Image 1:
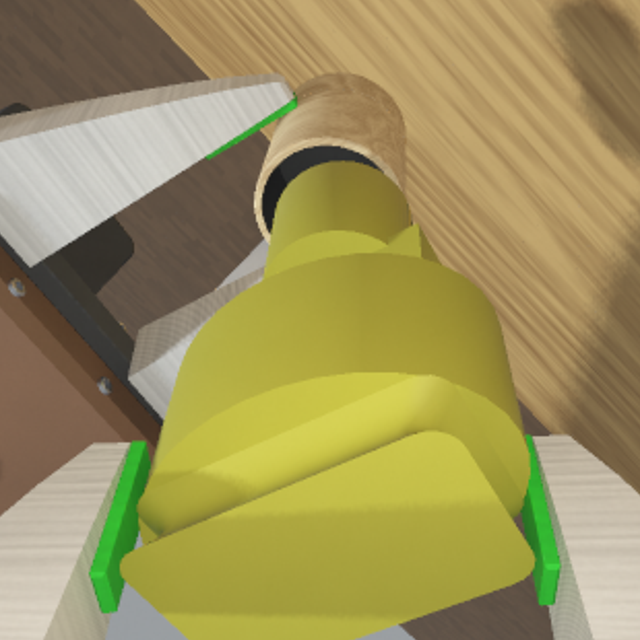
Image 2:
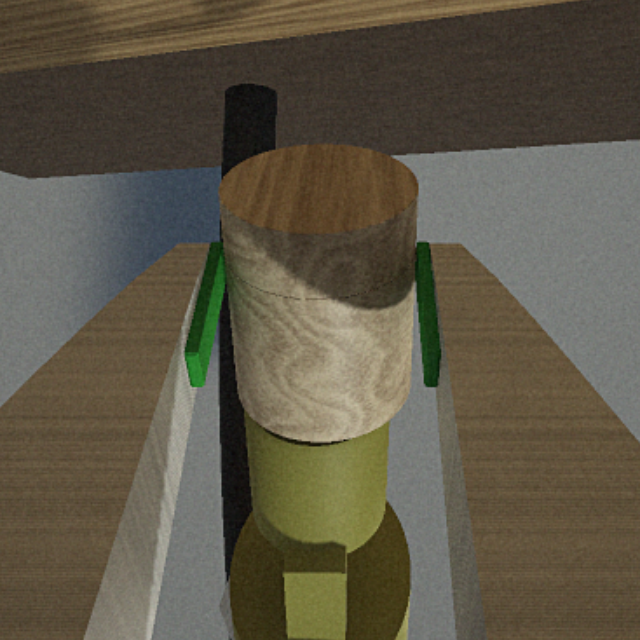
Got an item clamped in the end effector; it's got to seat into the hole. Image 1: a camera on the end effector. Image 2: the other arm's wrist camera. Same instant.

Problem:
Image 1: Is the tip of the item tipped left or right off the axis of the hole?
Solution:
left
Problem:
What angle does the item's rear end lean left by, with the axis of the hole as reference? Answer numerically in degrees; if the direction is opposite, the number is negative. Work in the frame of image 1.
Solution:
-2
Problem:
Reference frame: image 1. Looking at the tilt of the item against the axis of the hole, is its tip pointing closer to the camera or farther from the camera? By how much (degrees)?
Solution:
farther, 1 degree
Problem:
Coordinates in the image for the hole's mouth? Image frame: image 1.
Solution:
x=329, y=210
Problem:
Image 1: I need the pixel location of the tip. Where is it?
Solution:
x=343, y=223
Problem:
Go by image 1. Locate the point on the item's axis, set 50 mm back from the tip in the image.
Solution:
x=337, y=352
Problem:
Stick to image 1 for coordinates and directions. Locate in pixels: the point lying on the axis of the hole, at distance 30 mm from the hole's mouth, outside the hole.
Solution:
x=317, y=278
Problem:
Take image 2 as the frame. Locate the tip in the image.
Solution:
x=317, y=391
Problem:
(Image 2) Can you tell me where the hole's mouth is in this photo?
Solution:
x=324, y=378
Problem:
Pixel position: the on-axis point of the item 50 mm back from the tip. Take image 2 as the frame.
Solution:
x=320, y=546
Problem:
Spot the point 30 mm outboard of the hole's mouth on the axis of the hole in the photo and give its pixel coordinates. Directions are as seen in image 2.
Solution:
x=327, y=486
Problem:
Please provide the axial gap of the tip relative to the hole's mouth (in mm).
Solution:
6 mm
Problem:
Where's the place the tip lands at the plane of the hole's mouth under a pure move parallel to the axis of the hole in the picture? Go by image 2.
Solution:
x=316, y=368
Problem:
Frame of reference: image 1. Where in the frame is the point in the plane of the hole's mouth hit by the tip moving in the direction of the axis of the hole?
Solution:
x=345, y=210
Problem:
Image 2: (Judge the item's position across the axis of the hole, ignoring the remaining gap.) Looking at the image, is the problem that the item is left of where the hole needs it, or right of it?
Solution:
It's left of it.
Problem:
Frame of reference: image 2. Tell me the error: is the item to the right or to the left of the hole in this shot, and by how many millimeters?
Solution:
To the left, 2 millimeters
